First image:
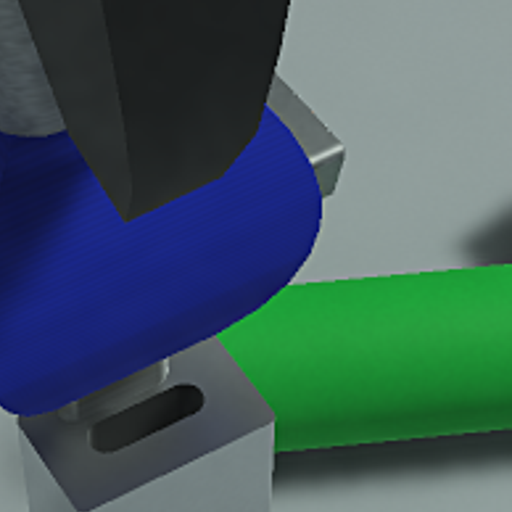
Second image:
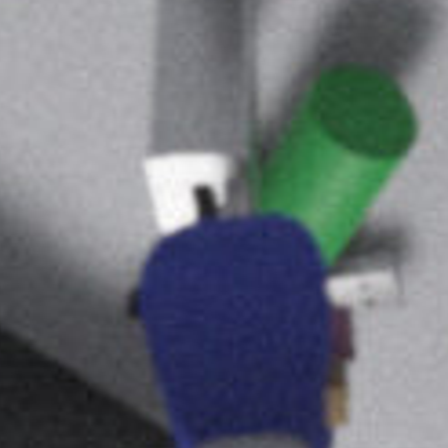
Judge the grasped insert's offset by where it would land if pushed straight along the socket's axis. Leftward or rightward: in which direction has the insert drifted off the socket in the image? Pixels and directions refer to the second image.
Rightward

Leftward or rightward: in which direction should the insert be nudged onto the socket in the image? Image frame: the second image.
Leftward

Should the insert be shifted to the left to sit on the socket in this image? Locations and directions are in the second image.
Yes

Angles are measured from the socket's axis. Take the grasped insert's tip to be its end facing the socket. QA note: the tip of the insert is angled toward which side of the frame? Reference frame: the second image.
Left

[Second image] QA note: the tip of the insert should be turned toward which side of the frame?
Right

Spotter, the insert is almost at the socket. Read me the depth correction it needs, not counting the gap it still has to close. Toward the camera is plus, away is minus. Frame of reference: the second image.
-2 mm

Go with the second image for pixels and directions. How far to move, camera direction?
2 mm away from the camera.
